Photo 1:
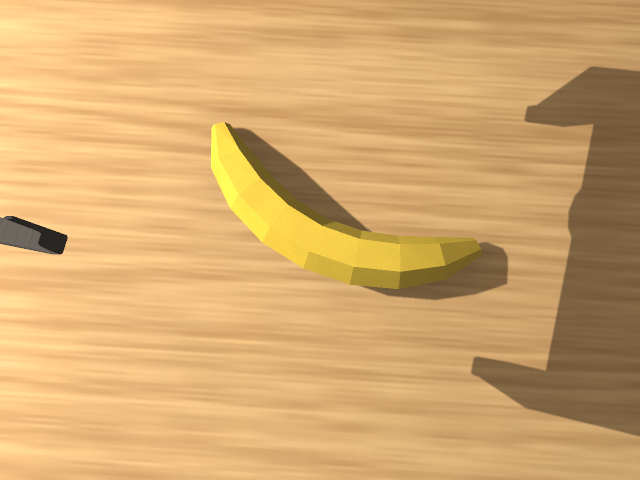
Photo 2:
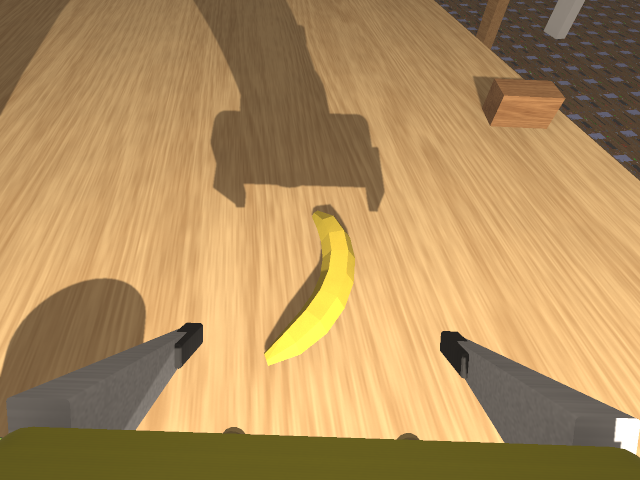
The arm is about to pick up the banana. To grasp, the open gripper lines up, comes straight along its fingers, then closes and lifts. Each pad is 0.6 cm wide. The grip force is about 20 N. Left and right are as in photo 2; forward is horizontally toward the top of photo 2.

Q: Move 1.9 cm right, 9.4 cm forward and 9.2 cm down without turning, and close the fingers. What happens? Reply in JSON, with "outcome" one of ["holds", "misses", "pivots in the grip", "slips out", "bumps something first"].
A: {"outcome": "holds"}

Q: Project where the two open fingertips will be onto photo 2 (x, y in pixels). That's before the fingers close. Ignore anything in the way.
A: (281, 269) and (403, 273)

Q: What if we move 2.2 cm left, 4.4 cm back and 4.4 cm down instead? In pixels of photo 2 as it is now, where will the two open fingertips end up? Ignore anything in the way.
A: (158, 467) and (384, 475)

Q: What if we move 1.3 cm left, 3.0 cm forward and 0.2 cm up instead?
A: (188, 271) and (399, 278)

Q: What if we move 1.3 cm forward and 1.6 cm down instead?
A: (217, 320) and (424, 327)
